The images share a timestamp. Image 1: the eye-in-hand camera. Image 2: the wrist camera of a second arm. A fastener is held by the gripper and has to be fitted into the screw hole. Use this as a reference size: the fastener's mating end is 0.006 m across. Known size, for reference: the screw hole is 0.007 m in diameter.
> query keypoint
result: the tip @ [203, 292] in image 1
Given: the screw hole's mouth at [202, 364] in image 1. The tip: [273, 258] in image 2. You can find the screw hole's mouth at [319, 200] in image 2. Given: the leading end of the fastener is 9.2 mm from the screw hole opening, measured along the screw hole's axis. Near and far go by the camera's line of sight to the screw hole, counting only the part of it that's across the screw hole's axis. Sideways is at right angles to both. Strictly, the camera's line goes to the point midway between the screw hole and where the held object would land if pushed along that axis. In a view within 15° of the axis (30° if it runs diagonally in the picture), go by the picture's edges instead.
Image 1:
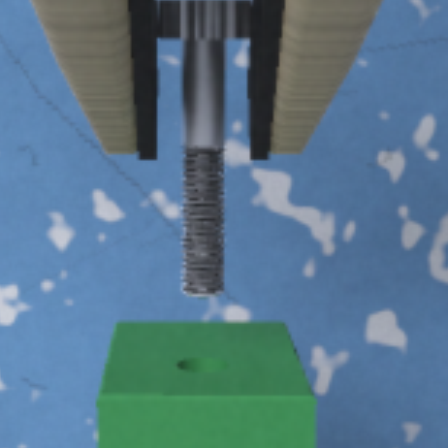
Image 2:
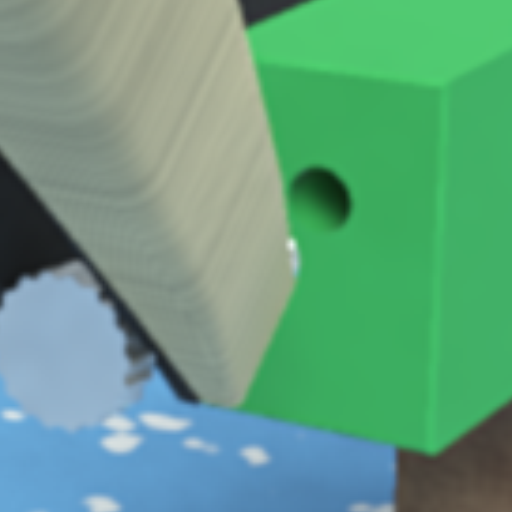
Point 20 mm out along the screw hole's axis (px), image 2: [219, 255]

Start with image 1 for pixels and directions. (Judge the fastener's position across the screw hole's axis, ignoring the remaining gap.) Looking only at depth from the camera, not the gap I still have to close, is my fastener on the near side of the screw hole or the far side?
It's on the far side.

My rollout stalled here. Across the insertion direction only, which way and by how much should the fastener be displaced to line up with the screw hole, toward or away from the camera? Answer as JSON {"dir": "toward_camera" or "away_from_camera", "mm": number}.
{"dir": "toward_camera", "mm": 3}

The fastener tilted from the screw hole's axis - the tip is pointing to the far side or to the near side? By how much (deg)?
Far side, 4 degrees

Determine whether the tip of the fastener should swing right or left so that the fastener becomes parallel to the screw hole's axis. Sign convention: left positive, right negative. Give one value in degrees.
0
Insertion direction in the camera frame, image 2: [0.60, -0.32, 0.73]
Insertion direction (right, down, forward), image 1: [0.00, 0.99, 0.16]
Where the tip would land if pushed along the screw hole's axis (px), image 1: [202, 357]
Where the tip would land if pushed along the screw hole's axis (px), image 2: [318, 233]
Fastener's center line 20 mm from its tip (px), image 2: [169, 304]
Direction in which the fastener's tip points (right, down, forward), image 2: [0.60, -0.26, 0.76]
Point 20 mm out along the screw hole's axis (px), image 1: [203, 217]

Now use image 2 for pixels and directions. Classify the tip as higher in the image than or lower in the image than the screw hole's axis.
Lower

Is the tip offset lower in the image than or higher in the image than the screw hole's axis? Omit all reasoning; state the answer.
Lower

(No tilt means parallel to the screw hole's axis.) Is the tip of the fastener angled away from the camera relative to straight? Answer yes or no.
yes

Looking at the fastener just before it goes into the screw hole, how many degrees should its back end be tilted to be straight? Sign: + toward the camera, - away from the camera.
-2°
